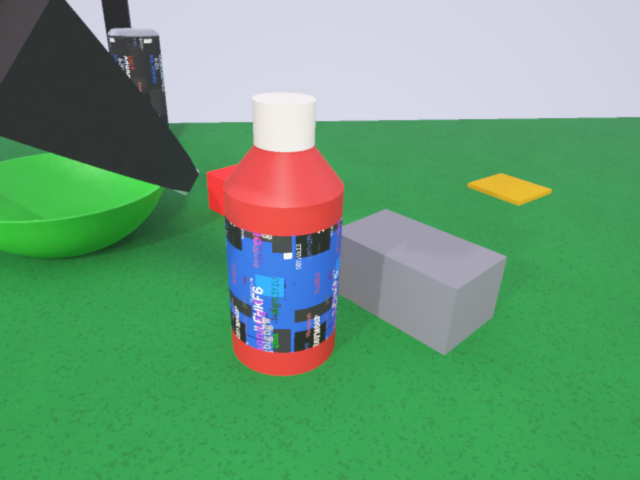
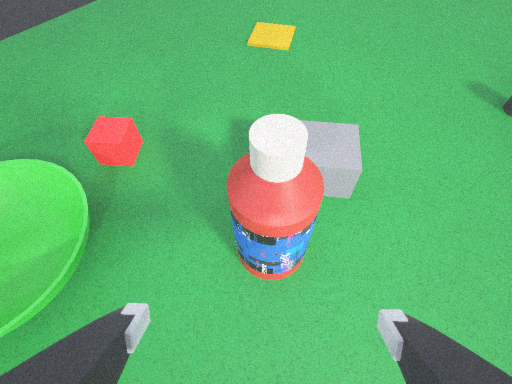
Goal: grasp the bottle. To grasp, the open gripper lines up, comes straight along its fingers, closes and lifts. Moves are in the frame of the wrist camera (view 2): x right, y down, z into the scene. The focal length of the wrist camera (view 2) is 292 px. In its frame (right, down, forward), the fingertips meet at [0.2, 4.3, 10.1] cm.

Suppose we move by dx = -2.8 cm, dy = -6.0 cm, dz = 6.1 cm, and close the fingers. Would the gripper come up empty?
Yes.

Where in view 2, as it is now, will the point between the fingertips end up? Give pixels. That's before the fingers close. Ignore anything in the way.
[210, 161]

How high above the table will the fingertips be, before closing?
10.8 cm

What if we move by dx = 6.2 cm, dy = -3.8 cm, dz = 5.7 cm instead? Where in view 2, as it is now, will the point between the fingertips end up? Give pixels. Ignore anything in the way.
[374, 201]
